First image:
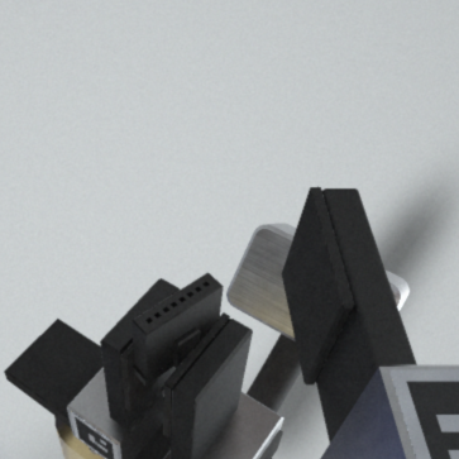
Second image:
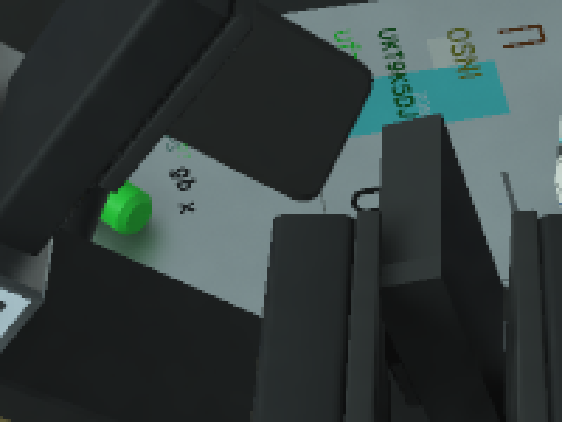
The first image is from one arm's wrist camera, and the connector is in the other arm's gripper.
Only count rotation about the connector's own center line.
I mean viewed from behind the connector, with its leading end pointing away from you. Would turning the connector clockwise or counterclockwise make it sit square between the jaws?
clockwise
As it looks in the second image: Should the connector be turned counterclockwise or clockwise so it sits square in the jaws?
clockwise
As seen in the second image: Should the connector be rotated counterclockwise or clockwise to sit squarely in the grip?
clockwise
